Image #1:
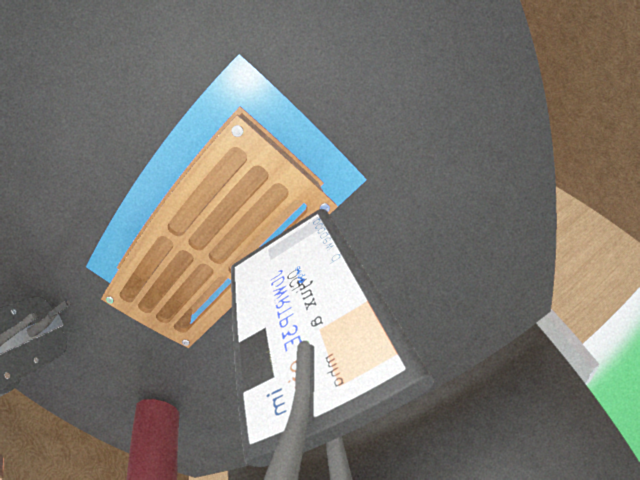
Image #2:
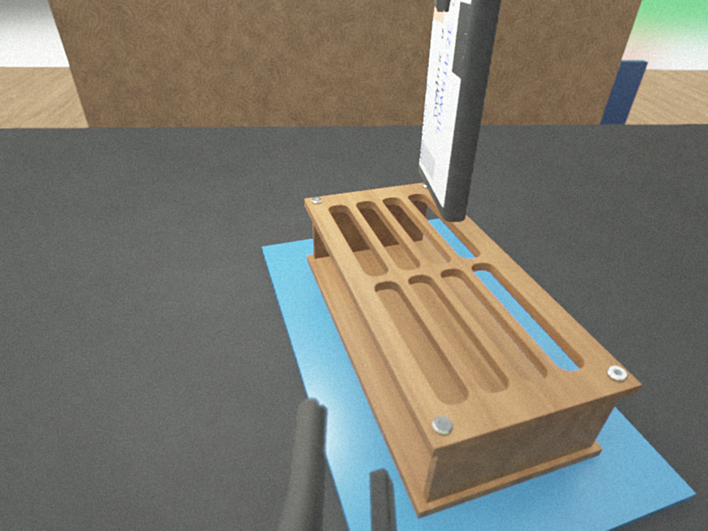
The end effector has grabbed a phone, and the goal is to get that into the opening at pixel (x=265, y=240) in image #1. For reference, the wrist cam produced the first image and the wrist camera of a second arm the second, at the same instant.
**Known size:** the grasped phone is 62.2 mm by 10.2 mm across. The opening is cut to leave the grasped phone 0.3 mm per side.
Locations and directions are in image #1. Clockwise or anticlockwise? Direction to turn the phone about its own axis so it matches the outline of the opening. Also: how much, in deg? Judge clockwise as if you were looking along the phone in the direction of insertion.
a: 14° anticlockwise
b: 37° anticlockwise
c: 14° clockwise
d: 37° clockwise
a

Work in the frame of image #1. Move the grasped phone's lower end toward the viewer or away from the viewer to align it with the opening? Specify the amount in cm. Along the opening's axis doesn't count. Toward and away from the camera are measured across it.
away, 0.42 cm

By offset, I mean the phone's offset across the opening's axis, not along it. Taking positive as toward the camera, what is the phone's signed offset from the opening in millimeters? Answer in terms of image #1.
+4.2 mm

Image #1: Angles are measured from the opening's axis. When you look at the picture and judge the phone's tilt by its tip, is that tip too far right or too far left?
The tip is too far left.

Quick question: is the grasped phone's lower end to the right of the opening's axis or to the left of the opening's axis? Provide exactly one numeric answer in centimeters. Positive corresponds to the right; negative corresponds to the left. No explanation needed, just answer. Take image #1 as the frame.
0.71

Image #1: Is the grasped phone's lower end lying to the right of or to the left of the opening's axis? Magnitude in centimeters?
right, 0.71 cm

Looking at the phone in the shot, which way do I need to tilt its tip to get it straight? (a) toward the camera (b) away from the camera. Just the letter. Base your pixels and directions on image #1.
a

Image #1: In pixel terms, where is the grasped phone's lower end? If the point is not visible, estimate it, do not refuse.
[279, 243]

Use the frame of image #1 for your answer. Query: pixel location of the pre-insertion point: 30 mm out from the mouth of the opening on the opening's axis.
[269, 271]

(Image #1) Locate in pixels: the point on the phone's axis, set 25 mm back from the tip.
[286, 269]

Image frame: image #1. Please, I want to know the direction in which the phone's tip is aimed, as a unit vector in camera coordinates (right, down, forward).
[-0.24, -0.48, 0.84]

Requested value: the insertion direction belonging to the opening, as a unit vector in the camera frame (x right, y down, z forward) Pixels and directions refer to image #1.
[-0.20, -0.51, 0.83]

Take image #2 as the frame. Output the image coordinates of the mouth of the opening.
[440, 222]

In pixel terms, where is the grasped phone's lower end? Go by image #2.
[439, 193]

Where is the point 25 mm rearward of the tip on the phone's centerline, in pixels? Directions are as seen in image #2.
[445, 143]

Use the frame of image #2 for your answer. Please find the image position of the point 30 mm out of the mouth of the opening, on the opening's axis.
[449, 166]

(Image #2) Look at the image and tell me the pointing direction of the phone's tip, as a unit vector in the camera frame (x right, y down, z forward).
[-0.01, 0.83, 0.55]

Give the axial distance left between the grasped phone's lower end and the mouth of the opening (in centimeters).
1.20 cm

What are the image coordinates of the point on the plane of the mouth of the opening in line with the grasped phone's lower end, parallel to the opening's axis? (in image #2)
[436, 214]

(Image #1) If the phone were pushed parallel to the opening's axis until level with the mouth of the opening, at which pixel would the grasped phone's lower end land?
[277, 232]

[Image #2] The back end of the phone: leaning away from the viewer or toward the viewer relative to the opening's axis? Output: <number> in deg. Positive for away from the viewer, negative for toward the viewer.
3
